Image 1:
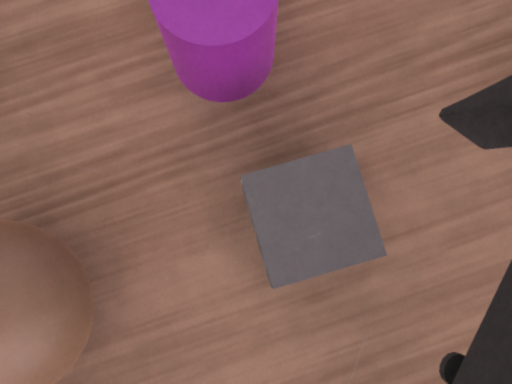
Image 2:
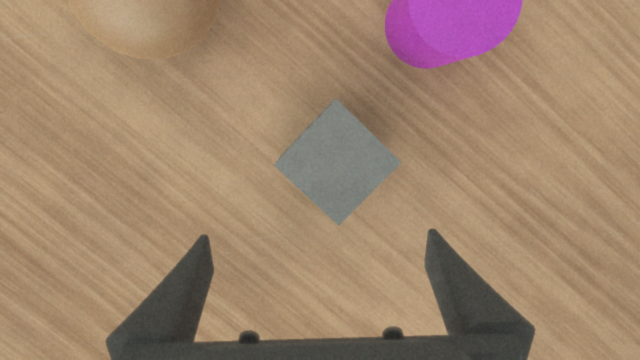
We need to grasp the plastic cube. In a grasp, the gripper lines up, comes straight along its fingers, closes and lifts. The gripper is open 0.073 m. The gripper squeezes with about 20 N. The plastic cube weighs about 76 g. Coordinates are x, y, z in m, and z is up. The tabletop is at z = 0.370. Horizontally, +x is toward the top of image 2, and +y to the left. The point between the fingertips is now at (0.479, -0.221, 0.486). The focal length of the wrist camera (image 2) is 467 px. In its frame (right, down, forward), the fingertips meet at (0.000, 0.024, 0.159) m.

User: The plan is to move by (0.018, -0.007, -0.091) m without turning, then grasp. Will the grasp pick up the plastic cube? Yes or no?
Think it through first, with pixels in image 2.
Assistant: Open fingertips: (262, 165) and (400, 161)
Their height above the table: 0.025 m
Way in: clear.
The fingers overlap it by 0.024 m from their tips.
Width at the pads: 0.061 m
Once gripped, the pads press on it head-on.
Weight: about 76 g
Center of mass: (335, 158)
The pads can hold that.
Answer: Yes

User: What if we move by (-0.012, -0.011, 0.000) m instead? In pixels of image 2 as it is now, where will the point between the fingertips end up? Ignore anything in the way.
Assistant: (351, 283)

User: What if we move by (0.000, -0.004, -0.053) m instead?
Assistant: (326, 213)

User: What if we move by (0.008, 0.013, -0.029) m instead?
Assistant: (285, 208)

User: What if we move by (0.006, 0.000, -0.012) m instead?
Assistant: (318, 224)

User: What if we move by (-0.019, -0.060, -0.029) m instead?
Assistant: (465, 272)

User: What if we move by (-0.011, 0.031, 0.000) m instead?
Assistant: (228, 282)

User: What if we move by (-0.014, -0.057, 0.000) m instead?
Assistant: (483, 287)

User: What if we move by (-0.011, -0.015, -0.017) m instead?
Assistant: (358, 264)
